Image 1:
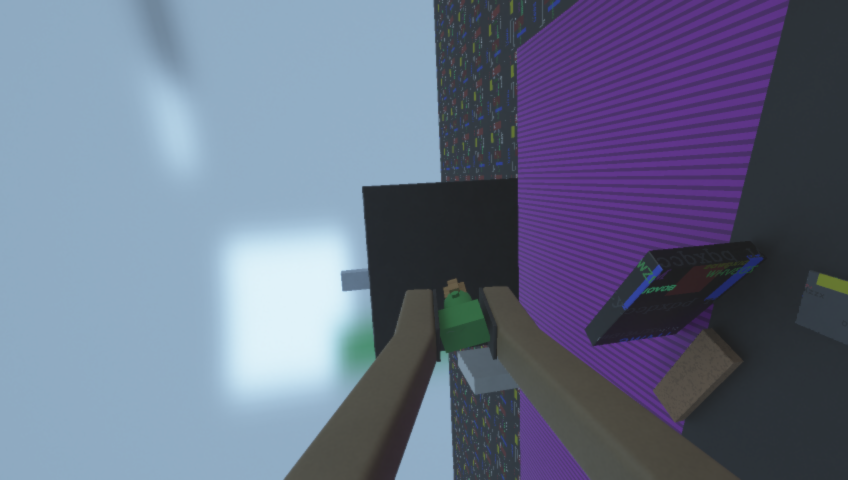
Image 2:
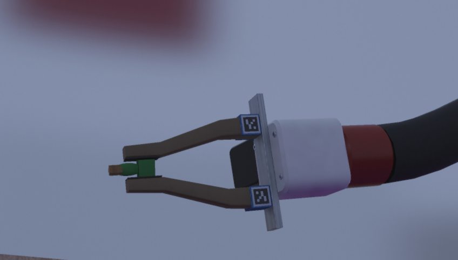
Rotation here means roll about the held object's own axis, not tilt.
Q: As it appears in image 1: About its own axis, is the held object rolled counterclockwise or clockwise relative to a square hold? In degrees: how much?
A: 15 deg counterclockwise

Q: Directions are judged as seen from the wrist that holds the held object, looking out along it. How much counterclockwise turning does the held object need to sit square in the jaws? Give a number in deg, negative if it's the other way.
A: -15
